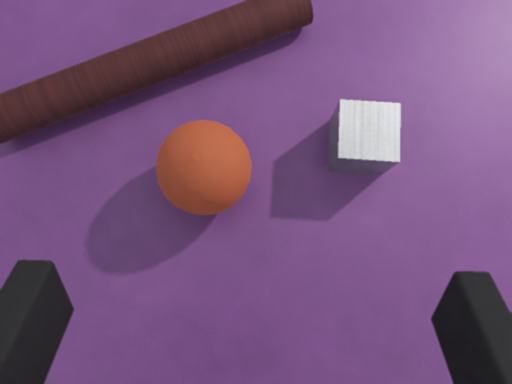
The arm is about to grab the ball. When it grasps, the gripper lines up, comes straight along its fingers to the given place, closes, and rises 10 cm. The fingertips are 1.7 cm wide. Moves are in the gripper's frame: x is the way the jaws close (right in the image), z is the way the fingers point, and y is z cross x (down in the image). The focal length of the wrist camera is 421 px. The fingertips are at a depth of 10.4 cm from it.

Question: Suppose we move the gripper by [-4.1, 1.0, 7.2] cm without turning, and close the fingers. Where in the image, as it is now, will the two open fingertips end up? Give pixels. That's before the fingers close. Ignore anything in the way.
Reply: [35, 151] and [270, 157]

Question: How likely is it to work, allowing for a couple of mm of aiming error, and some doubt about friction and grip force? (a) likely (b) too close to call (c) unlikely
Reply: a

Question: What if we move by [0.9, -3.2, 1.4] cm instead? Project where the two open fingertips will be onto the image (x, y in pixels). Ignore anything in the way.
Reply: [92, 149] and [504, 160]

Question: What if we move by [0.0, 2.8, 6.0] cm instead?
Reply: [138, 208] and [371, 214]

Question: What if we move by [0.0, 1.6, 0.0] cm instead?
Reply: [81, 323] and [422, 331]

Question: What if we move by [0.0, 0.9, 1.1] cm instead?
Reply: [88, 273] and [418, 281]

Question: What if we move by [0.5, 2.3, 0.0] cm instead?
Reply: [106, 337] and [435, 346]

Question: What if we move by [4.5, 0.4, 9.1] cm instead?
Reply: [253, 118] and [475, 124]

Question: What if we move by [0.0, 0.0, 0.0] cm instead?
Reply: [66, 287] and [440, 297]
